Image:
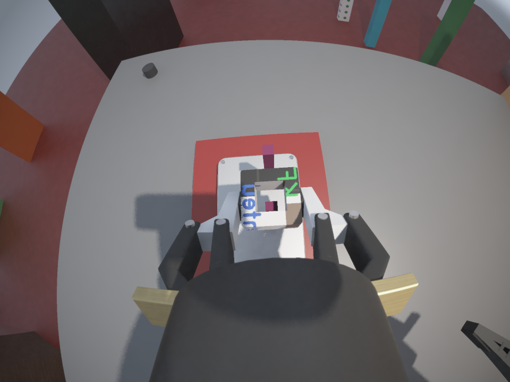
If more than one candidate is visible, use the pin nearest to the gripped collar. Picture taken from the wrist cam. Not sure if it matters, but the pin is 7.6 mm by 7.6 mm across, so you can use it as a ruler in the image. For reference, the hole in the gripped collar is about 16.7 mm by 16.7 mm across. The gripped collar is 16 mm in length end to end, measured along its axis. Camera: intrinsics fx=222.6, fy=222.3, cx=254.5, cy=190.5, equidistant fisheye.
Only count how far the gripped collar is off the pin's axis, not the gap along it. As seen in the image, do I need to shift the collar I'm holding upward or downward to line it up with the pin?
downward
